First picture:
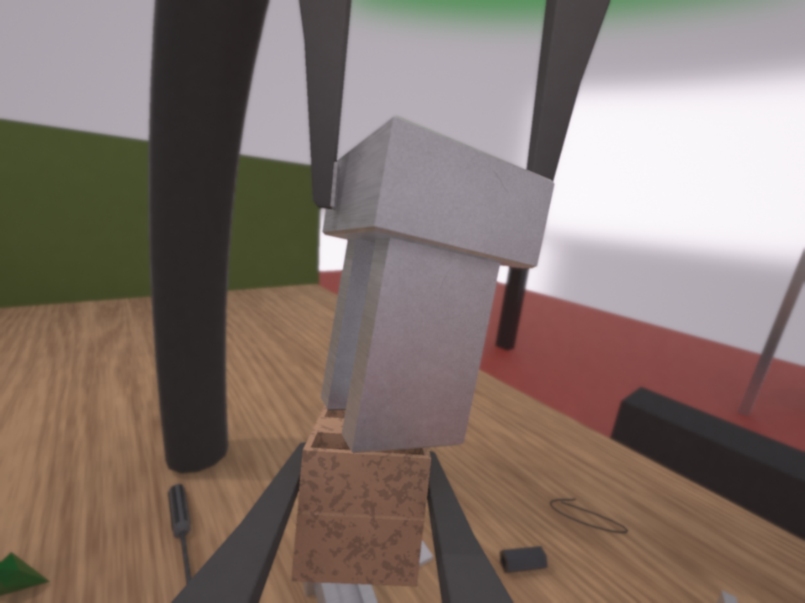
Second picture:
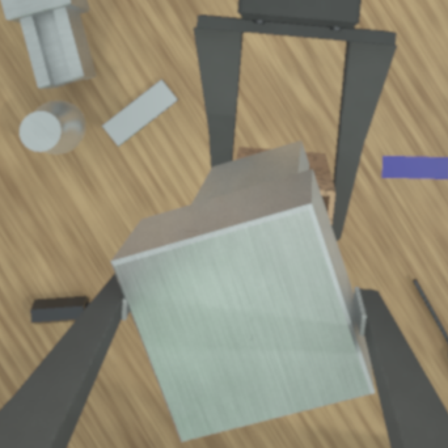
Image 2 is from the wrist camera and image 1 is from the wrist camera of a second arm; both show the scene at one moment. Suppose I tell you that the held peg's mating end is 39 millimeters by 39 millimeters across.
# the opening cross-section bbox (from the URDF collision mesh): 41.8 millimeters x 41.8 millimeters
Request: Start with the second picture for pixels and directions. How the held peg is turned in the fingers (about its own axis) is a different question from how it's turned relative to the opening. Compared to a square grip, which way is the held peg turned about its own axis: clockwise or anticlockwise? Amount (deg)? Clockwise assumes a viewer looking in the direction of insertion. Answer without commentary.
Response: Anticlockwise, 23.2 degrees
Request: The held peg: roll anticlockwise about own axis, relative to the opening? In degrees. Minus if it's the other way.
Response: 23.3
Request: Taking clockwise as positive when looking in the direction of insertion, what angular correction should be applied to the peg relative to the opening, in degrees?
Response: 23.3°
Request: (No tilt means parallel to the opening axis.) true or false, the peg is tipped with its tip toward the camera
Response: false
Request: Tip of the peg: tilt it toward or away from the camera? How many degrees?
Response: Toward, 1.9°
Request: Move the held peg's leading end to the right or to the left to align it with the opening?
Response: Right
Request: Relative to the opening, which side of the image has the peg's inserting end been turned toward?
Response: Right
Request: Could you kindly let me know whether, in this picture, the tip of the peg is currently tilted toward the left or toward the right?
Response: The tip is tilted toward the right.
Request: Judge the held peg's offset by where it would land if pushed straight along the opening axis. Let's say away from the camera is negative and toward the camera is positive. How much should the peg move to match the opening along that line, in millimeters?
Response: -25.3 mm
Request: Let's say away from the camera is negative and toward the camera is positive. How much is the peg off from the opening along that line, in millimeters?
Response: +25.3 mm
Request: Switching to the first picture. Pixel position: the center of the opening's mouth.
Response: [370, 427]
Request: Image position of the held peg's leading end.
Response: [386, 422]
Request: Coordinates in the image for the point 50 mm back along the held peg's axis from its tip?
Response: [412, 283]
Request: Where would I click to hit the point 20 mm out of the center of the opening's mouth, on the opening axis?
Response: [375, 381]
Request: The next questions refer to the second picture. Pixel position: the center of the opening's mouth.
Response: [279, 236]
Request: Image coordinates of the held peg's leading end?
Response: [271, 195]
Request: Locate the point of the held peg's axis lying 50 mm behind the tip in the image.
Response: [258, 255]
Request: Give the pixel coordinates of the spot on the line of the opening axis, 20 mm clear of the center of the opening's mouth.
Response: [279, 259]
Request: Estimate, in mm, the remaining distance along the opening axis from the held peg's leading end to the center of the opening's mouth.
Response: 13.2 mm
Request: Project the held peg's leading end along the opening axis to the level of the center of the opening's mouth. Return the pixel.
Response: [271, 183]
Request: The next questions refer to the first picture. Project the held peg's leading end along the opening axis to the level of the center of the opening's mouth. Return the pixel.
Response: [383, 458]
